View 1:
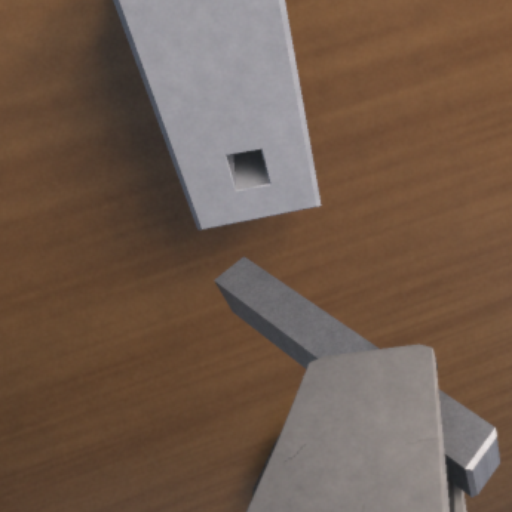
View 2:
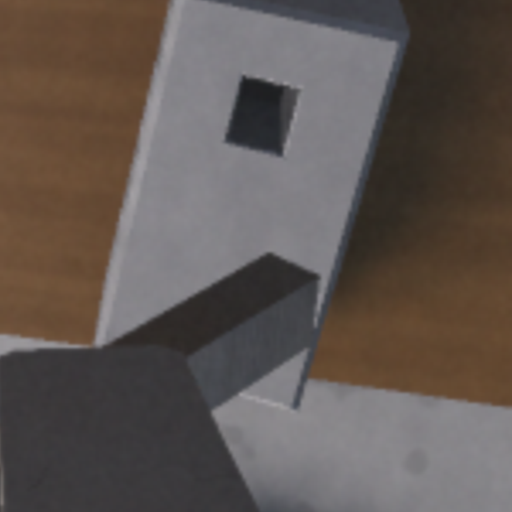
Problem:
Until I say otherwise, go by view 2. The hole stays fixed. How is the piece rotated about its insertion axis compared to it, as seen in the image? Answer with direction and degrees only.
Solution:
counterclockwise 7.0 degrees
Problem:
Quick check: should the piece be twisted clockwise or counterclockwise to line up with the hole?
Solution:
clockwise
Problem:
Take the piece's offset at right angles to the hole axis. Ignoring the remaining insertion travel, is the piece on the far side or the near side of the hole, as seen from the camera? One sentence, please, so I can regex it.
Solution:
It is on the far side.
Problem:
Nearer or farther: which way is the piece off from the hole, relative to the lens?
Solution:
Farther
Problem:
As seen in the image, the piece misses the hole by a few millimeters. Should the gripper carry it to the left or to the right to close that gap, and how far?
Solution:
To the left, 2 mm
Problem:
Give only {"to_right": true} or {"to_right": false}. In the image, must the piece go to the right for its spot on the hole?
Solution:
{"to_right": false}
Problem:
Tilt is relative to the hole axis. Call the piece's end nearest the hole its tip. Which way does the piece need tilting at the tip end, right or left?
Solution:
Left
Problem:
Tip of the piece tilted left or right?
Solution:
Right
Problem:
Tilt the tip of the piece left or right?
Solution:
Left
